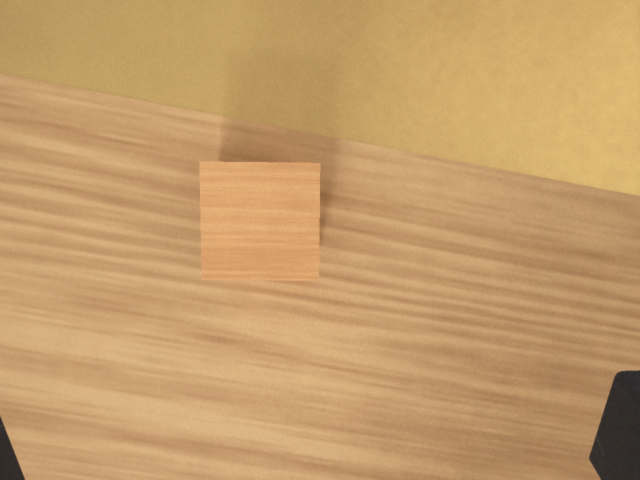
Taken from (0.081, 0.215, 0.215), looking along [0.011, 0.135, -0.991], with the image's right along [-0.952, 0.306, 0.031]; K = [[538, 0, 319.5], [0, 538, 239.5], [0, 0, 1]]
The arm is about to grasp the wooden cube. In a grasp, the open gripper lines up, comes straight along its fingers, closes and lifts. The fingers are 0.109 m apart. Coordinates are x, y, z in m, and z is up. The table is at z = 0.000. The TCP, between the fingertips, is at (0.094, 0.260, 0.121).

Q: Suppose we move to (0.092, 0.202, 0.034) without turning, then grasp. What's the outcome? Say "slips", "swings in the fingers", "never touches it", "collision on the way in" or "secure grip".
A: secure grip

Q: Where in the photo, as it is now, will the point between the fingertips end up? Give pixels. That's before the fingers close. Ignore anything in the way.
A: (258, 140)

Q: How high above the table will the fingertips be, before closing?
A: 0.034 m

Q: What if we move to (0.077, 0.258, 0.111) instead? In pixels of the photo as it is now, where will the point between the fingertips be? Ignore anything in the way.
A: (388, 368)
